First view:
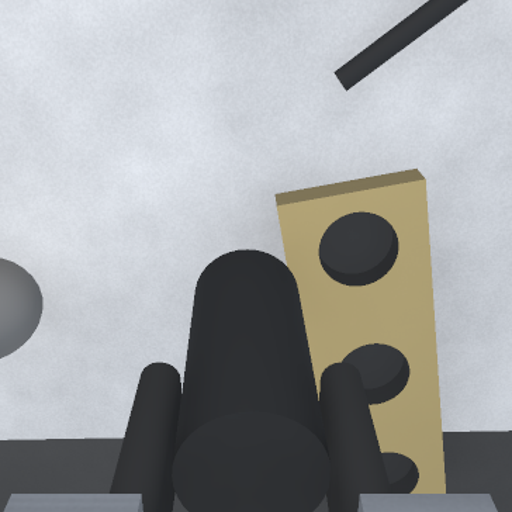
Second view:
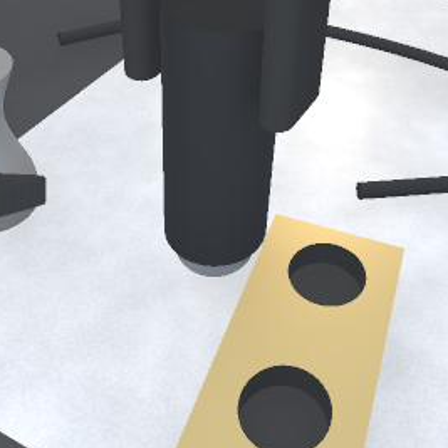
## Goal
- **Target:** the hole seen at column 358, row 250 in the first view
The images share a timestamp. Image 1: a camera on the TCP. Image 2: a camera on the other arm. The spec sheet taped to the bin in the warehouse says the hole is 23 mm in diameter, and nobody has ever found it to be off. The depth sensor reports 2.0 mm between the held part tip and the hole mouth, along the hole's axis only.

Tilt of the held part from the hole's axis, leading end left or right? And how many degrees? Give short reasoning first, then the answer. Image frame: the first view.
Leading end at (246, 284)
50 mm back along its center line: (248, 377)
If it were straight, that would be at (246, 377)
The difference has a component of 2.0 px right
At about 4.4 px/mm, that's 2.0 / 4.4 = 0.5 mm
Its rear end leans asin(0.5 / 50) = 1° that way, so its leading end points left
So: left, 1°
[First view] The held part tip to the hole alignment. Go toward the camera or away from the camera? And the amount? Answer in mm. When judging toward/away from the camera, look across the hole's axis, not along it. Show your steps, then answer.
The first view: leading end at (246, 284), hole at (358, 250)
The second view: leading end at (215, 247), hole at (327, 273)
Let g be the gap along the axis, d the offset away from the first view's camera, and s the offset to the right in the first view
s ≈ -33.6 mm
In the first view it looks -3.0 mm out along the axis: 0.41 g + 0.89 d + 0.19 s = -3.0
In the second view it looks 1.3 mm out along the axis: 0.65 g - 0.76 d - 0.06 s = 1.3
Solving: g = 2.2 mm, d = 2.8 mm
So: toward, 2.8 mm
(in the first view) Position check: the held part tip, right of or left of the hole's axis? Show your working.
Leading end at (246, 284), hole at (358, 250)
Gap along the axis ≈ 2.0 mm
Pushed straight in, it lands at (246, 281)
Its miss has a component of 116.1 px left
Scale that way ≈ 3.46 px/mm
Offset = 116.1 / 3.46 = 33.6 mm
So: left
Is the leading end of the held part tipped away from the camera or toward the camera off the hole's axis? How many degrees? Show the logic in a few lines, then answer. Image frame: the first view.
If it were straight, the held part would be seen about 25° from end-on
It's seen about 25° from end-on
Its rear end leans 25 - 25 = 0°
So: 0°
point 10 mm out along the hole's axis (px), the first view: (364, 263)
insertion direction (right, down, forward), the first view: [-0.01, -0.47, 0.88]
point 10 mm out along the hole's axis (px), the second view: (331, 250)
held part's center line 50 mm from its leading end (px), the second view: (220, 113)
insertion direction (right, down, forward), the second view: [-0.09, 0.82, 0.56]
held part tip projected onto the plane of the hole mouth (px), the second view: (214, 251)
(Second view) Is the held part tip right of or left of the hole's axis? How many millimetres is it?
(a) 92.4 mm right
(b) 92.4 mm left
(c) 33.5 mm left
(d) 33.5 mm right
c
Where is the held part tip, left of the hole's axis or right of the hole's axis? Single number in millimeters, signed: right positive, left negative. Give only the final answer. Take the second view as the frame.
-33.5
